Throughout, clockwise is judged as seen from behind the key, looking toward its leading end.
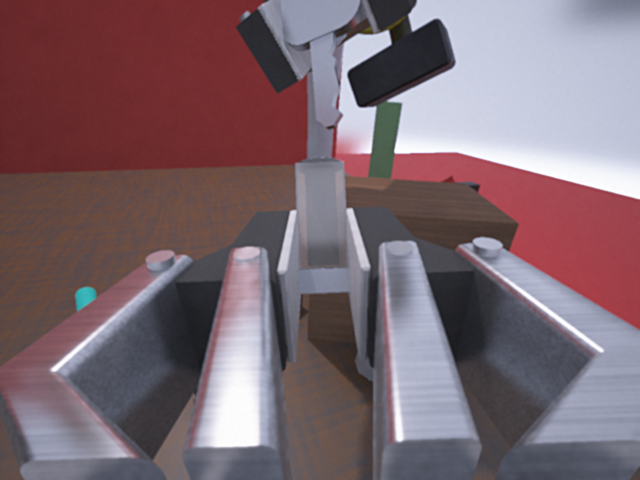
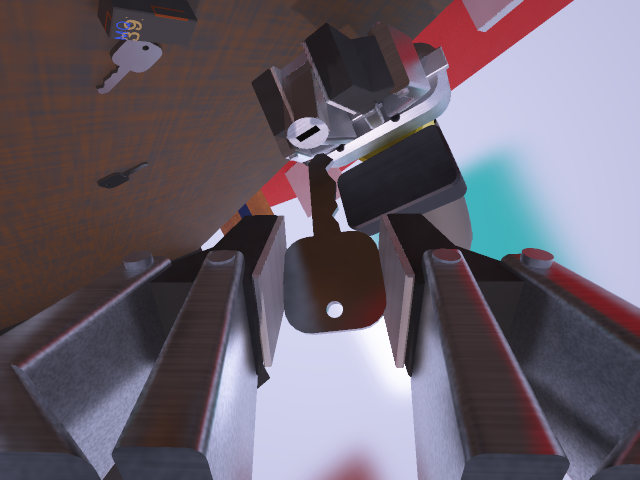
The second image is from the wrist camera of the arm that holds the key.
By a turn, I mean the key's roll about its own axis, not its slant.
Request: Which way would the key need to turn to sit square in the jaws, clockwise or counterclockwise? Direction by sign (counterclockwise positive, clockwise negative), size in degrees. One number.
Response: -8
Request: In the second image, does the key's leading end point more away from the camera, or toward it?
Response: Away
